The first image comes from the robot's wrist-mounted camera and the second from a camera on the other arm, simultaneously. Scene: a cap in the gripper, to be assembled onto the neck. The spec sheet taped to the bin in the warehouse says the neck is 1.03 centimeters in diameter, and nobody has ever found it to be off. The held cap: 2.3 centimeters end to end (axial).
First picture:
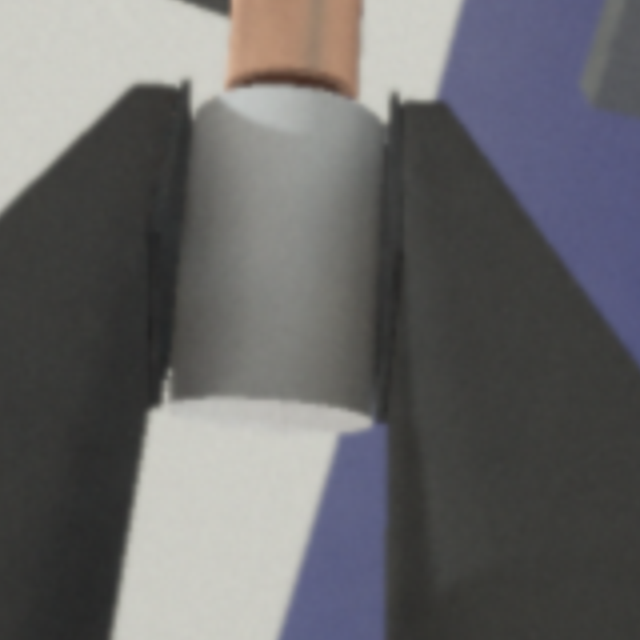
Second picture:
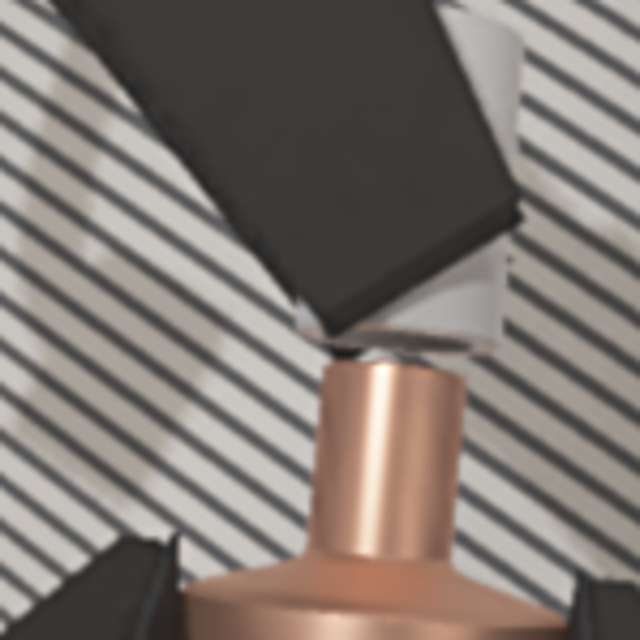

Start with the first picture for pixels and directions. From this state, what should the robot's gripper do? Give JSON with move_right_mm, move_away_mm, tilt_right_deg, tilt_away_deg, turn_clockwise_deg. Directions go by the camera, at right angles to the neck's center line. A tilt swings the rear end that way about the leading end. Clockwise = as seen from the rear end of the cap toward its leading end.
{"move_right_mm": 0.0, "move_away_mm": 0.0, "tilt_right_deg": 0, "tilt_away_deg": 0, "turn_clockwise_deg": 0}
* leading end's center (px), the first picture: x=289, y=121
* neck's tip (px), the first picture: x=291, y=95
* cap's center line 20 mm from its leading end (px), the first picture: x=271, y=381
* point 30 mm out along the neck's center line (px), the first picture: x=264, y=490
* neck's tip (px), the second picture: x=395, y=370
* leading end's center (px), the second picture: x=397, y=341
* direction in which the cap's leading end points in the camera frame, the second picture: [-0.09, 0.99, -0.11]
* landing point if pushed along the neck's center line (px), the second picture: x=395, y=370
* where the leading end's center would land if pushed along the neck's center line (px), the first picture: x=291, y=95
